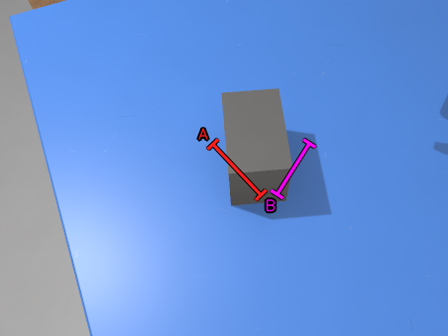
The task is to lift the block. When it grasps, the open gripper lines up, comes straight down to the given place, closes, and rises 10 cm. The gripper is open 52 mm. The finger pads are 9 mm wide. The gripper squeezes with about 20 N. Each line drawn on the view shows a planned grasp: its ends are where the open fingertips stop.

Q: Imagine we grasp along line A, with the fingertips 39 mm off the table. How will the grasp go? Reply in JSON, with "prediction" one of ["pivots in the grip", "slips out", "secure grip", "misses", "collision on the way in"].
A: {"prediction": "slips out"}
